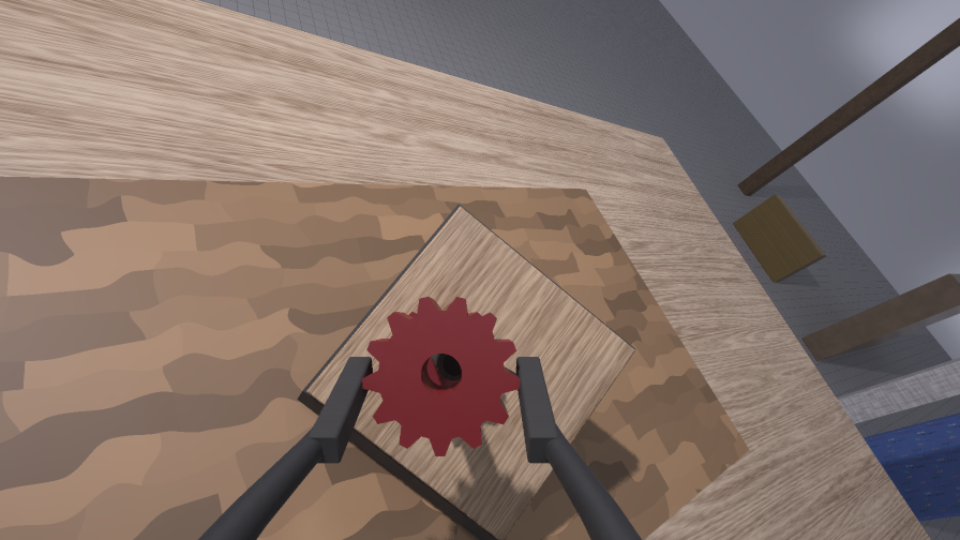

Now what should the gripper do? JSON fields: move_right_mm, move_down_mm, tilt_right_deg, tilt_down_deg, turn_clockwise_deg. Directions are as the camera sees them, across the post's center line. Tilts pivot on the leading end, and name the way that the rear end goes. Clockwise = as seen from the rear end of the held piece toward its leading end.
{"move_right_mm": 3.9, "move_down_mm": -0.7, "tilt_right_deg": 8, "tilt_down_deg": 0, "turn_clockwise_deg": 0}
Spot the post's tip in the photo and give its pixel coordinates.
[454, 364]
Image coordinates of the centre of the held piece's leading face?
[445, 367]
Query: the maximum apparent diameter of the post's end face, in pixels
24 px
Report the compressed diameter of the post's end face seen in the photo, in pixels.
23 px
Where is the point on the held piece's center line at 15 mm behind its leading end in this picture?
[442, 372]
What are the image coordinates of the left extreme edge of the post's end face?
[442, 364]
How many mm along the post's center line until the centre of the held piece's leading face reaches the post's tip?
Unclear when looking along the axis: probably 0 to 8 mm. A look from the side would settle it.
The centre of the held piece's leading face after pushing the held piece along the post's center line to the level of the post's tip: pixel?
[444, 366]
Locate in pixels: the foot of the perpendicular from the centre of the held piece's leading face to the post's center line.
[455, 365]
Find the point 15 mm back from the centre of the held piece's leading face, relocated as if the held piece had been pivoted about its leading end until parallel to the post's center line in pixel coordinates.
[448, 372]
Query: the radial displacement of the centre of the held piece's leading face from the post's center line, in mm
4.0 mm
